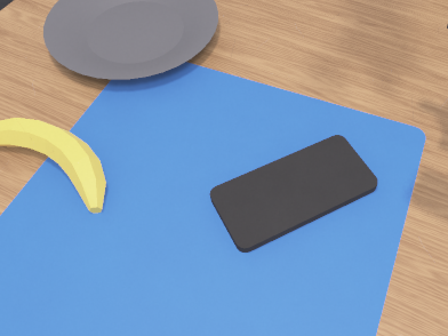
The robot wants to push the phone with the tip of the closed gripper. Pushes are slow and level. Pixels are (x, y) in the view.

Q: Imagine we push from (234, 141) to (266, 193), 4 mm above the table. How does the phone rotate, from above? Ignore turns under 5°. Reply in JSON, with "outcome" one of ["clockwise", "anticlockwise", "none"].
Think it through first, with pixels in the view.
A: In the view, it goes mostly down.
The center of mass is at (294, 189).
The push's line passes left of the center of mass.
Pushing down, left of the center of mass, turns it counterclockwise.
Answer: {"outcome": "anticlockwise"}
